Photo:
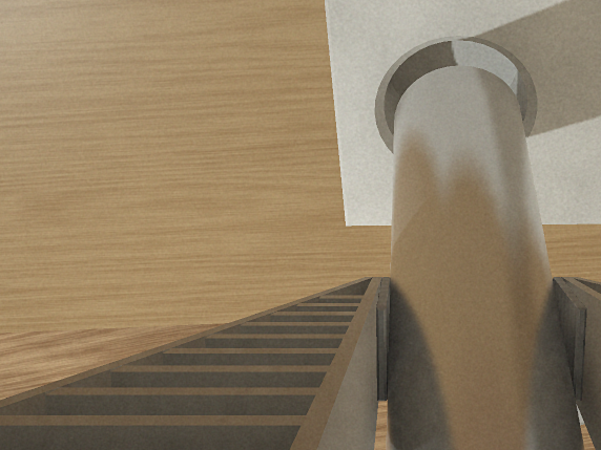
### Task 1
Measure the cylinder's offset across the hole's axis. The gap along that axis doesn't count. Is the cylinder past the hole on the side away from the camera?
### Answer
No
